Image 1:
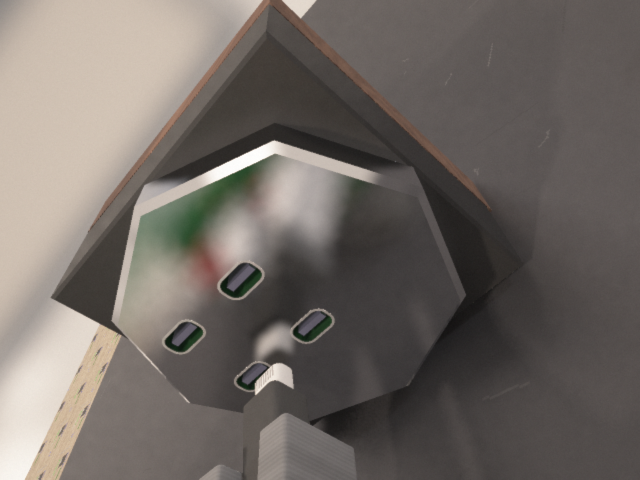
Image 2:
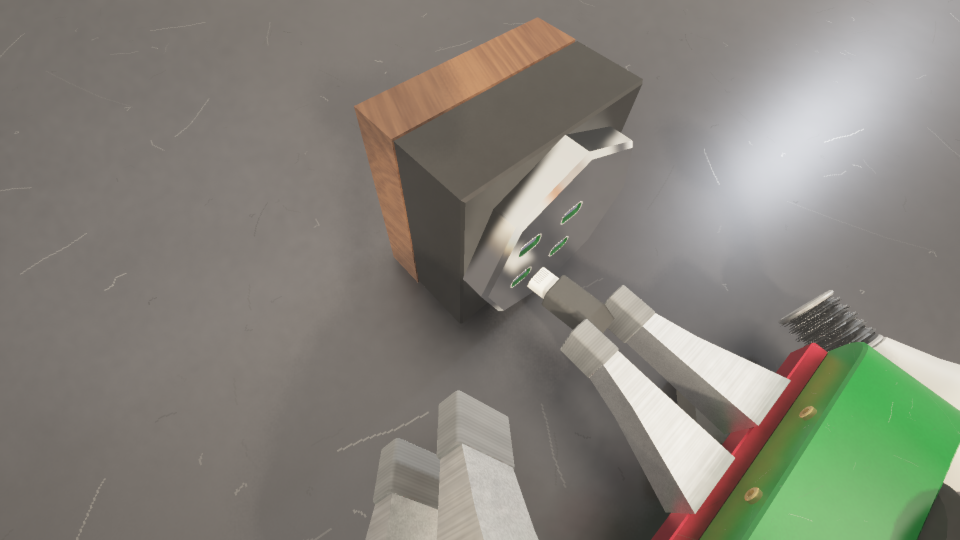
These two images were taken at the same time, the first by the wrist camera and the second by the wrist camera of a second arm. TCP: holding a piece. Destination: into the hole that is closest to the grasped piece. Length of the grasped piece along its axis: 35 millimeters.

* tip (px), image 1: [273, 377]
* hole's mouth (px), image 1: [254, 376]
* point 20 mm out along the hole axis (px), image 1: [250, 438]
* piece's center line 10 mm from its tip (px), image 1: [275, 405]
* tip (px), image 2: [535, 276]
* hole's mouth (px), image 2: [521, 277]
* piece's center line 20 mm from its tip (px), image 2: [573, 306]
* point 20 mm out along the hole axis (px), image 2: [556, 309]
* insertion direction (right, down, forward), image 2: [-0.68, -0.65, 0.35]
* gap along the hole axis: 3.3 mm
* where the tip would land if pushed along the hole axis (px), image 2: [529, 271]
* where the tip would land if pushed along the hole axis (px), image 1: [273, 368]
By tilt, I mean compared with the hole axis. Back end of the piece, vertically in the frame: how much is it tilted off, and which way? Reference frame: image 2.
5°, up
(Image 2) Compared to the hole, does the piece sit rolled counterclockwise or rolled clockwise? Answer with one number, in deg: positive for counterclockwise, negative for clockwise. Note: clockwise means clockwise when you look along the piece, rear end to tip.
0
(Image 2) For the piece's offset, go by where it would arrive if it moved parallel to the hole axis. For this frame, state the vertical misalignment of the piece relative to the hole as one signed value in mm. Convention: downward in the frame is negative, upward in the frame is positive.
+4.1 mm
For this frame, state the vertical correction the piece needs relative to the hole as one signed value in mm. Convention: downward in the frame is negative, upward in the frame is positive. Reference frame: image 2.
-4.1 mm
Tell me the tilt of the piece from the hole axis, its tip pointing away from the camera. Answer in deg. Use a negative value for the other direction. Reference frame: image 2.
-2
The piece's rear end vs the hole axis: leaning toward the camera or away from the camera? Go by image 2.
away
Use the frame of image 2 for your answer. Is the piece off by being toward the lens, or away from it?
Away from the lens, 4.5 mm.
